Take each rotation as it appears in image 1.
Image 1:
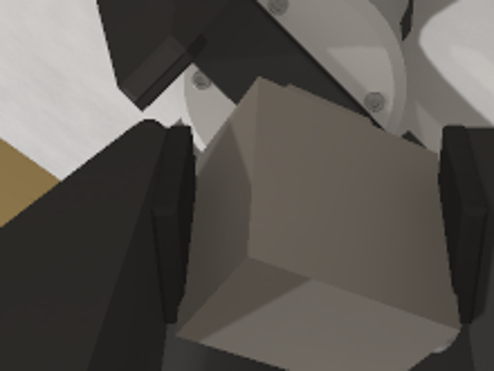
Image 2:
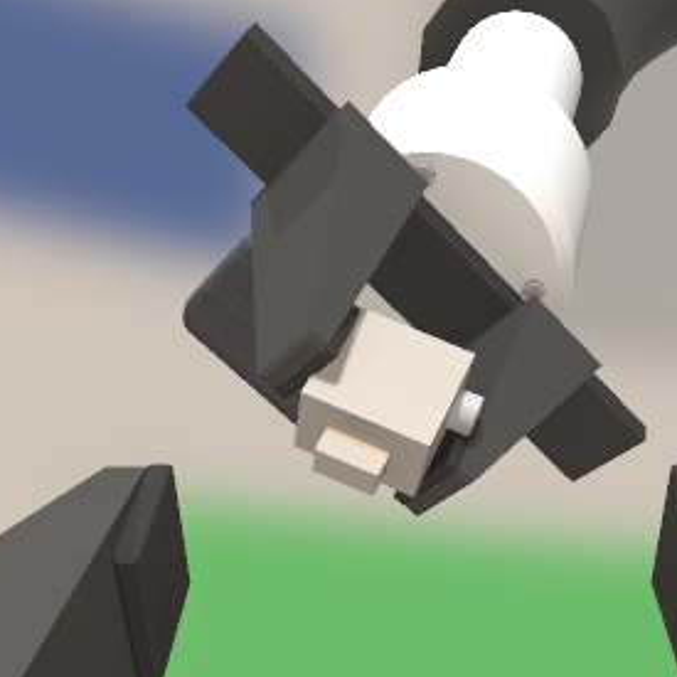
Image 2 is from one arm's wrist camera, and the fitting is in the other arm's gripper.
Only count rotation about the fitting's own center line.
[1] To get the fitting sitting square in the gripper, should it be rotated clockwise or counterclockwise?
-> counterclockwise
